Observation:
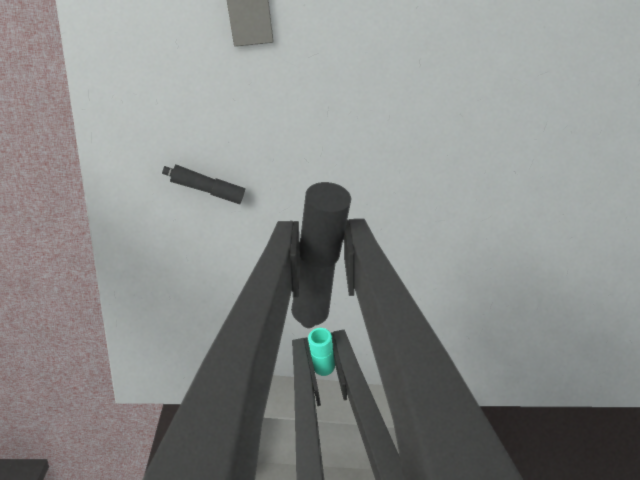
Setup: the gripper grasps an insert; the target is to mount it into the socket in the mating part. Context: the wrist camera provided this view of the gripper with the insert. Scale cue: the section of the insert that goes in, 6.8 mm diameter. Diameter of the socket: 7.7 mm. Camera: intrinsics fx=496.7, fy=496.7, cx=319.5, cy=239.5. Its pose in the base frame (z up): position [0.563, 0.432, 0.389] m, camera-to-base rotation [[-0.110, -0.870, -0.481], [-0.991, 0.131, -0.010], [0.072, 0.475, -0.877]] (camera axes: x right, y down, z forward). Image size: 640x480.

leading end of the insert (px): (308, 321)
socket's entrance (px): (319, 336)
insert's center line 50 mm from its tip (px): (322, 232)
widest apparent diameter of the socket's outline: 17 px
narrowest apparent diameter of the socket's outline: 14 px
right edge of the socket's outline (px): (328, 334)
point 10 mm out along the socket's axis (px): (317, 322)
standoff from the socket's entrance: 19.3 mm
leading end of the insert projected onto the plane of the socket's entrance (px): (313, 350)

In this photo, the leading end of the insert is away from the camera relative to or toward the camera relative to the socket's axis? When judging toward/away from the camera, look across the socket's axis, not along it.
toward

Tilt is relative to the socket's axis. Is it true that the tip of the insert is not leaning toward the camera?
Yes

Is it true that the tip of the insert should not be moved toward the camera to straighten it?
No

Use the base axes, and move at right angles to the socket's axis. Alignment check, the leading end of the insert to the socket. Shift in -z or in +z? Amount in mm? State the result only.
-z, 6.6 mm

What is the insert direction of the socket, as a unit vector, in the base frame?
[-0.97, 0.00, -0.23]

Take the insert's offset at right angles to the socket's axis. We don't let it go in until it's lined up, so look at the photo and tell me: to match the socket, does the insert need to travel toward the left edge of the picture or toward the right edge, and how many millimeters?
Toward the right edge, 3.7 mm

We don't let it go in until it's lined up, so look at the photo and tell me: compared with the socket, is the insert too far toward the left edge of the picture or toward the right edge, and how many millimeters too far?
Toward the left edge, 3.7 mm

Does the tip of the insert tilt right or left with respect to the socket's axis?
left

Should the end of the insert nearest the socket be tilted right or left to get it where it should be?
right

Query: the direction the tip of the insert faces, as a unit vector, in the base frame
[-0.94, 0.20, -0.28]

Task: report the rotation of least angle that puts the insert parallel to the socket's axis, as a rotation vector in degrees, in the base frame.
[-3, 4, 11]
